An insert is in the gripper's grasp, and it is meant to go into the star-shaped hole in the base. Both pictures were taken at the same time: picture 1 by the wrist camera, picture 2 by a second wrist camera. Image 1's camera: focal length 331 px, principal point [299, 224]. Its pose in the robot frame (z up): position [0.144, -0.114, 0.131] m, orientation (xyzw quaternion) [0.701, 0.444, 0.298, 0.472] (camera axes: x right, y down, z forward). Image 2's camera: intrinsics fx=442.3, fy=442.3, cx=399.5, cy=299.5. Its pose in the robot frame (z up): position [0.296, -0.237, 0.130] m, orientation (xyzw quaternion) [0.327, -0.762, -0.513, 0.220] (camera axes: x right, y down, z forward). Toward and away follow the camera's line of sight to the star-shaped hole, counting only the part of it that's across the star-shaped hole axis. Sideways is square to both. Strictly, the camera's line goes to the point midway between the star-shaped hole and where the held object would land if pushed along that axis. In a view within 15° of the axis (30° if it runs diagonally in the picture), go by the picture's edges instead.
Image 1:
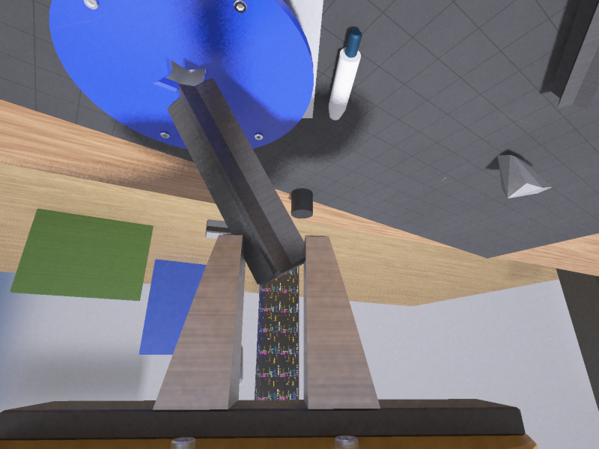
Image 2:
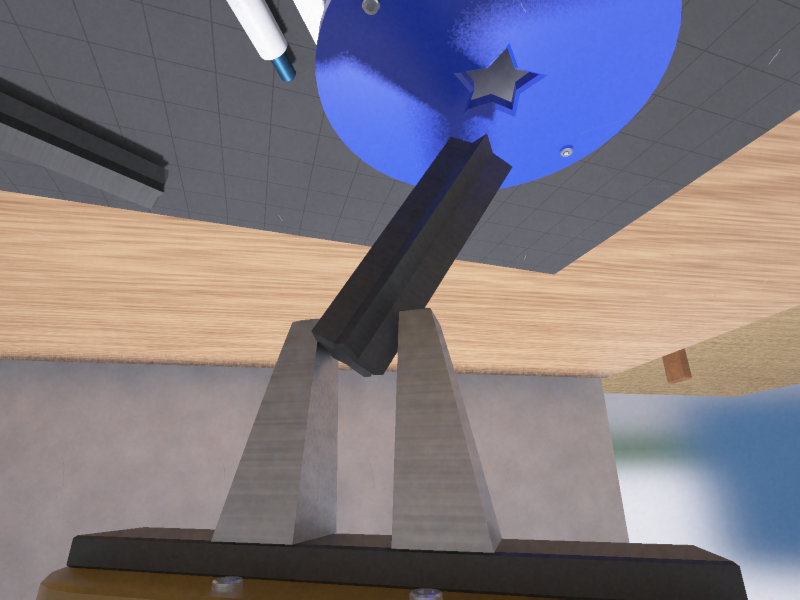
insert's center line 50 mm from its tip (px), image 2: [387, 296]
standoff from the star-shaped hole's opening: 14.3 mm
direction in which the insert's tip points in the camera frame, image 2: [0.51, -0.79, 0.34]
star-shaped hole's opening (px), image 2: [497, 86]
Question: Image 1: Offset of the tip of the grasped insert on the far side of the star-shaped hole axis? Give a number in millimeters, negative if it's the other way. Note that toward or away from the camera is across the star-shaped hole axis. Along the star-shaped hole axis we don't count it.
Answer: -11.1
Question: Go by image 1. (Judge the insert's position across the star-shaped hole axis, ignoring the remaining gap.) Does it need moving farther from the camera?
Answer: Yes.
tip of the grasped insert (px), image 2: [480, 156]
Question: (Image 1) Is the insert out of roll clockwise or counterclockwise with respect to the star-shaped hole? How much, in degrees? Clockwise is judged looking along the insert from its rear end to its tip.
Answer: clockwise, 1°
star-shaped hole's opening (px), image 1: [186, 83]
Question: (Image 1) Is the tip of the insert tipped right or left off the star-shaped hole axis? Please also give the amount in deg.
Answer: left, 31°
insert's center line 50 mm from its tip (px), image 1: [260, 221]
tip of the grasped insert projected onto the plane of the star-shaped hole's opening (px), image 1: [197, 64]
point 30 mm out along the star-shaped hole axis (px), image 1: [175, 149]
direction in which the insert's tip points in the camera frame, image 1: [-0.48, -0.86, 0.16]
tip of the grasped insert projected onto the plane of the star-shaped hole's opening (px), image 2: [477, 117]
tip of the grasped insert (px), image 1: [193, 95]
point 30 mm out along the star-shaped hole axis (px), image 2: [507, 178]
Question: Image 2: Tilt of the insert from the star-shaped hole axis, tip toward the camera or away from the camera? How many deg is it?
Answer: away, 10°
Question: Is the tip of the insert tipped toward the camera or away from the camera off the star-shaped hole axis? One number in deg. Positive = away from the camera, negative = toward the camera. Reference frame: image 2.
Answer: 10
